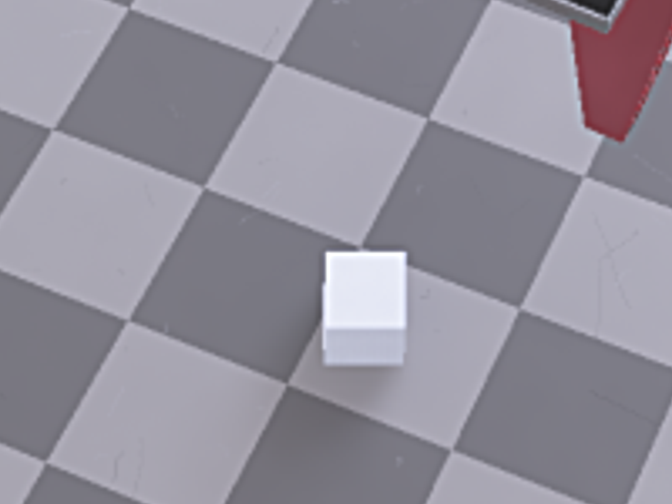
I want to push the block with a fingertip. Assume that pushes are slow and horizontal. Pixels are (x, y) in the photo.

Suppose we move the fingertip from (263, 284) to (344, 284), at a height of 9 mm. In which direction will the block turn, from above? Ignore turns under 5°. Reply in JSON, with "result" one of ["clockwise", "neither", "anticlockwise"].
{"result": "clockwise"}

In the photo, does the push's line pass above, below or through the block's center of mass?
Above it

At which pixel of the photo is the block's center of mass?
(364, 308)

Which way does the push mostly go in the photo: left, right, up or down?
right
